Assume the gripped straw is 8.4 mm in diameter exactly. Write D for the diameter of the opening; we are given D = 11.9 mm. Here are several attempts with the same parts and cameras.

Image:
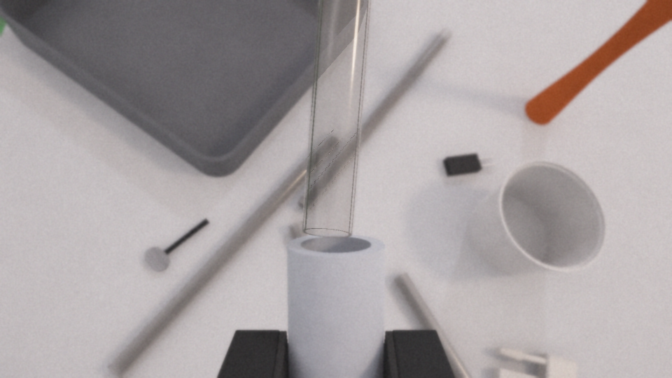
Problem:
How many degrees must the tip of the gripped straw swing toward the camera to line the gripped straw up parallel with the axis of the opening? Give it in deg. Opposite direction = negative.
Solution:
-2
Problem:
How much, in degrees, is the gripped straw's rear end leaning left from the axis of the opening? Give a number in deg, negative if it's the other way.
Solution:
-5
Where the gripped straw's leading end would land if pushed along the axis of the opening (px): (327, 245)

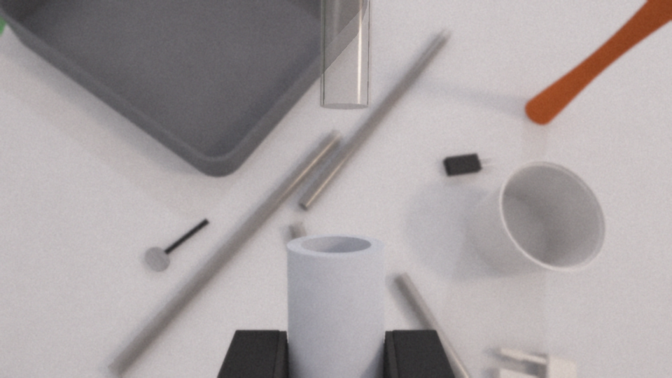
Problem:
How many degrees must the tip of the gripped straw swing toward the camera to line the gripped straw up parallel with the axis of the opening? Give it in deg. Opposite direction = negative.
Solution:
-2
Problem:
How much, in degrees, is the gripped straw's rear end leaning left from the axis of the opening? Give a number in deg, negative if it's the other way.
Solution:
-1
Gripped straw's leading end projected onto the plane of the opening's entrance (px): (345, 242)
